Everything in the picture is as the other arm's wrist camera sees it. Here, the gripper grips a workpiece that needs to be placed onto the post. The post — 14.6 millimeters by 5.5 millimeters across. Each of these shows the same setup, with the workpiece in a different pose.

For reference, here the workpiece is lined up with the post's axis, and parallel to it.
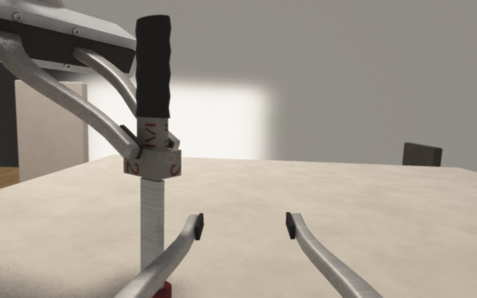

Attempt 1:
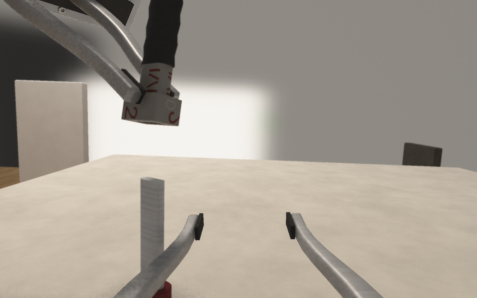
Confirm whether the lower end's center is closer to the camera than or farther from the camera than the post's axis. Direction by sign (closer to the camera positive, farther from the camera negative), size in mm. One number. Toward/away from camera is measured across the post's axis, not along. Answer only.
-1.6

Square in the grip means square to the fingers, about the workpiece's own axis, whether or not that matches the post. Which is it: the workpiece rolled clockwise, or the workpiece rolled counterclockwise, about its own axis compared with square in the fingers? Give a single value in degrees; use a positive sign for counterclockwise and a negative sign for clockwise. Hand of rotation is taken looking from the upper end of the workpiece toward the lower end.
-3.6

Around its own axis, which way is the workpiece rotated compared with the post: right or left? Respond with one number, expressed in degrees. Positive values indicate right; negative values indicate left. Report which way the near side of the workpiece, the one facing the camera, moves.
-0.6

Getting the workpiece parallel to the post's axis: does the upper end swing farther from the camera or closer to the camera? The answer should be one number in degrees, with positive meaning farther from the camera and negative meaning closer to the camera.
-6.7

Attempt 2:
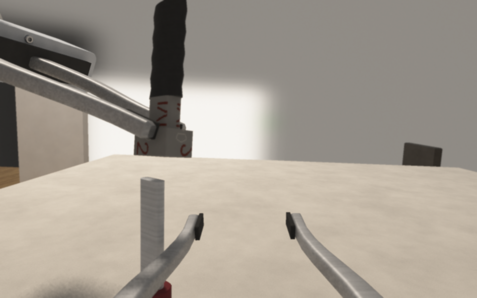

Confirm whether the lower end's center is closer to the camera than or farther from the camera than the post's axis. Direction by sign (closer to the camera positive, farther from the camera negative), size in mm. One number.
5.8

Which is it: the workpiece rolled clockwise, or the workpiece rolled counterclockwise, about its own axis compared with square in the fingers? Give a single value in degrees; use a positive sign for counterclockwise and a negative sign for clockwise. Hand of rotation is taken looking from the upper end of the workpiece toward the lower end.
-20.2

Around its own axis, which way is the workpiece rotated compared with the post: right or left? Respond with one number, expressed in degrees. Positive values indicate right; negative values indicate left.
-4.6

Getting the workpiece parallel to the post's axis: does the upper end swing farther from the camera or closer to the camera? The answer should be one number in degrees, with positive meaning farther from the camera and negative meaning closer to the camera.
-7.7

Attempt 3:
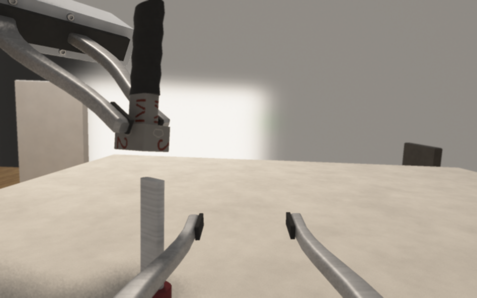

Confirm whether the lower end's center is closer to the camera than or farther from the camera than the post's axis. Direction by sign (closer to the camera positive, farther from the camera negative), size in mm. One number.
-6.3

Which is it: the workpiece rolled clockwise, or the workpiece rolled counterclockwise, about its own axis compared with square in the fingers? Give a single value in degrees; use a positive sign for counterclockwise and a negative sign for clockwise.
-3.4

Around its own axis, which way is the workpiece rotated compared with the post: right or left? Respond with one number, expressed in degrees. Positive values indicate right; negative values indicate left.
-3.6

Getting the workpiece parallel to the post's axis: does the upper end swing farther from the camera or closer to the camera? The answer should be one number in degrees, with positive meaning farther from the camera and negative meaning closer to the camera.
-6.3

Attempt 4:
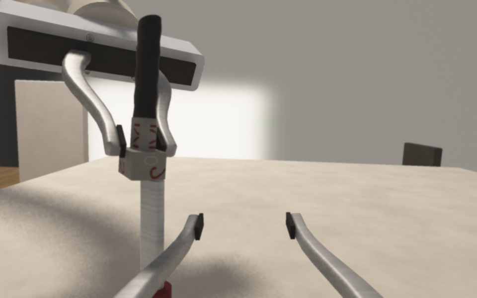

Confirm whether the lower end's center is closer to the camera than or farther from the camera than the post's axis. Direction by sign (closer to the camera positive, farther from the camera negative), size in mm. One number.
1.0

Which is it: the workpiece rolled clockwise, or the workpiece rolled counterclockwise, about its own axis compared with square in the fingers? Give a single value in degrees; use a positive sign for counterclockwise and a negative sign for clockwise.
3.4

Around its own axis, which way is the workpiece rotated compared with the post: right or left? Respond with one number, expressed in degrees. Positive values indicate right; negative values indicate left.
-21.8

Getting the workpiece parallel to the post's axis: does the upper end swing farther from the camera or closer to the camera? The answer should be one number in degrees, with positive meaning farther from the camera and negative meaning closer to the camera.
-2.3
